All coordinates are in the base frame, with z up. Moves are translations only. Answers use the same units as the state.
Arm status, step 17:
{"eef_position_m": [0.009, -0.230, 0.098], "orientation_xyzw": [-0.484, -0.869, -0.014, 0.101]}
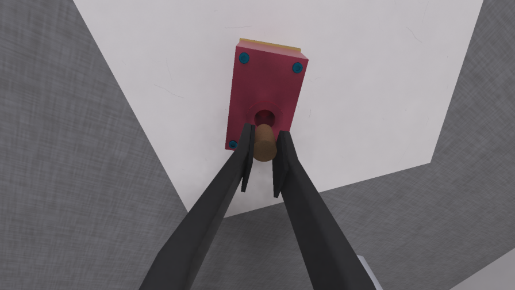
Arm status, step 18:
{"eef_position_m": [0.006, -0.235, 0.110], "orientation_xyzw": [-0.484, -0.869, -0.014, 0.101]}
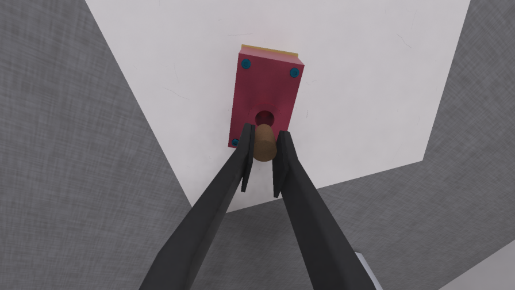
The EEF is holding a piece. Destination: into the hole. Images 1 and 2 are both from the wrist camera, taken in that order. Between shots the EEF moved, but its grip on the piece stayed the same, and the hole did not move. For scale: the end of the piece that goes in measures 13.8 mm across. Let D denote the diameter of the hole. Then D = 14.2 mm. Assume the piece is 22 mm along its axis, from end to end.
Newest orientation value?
[-0.484, -0.869, -0.014, 0.101]

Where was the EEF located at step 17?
[0.009, -0.230, 0.098]

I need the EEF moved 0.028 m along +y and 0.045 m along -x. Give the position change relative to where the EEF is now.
[-0.045, 0.028, 0.000]
